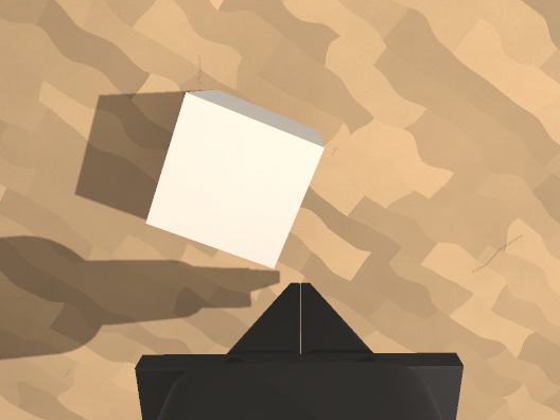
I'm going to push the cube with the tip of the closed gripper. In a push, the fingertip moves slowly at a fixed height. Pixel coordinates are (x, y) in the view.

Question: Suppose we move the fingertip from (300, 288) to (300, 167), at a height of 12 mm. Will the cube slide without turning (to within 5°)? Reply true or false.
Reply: false
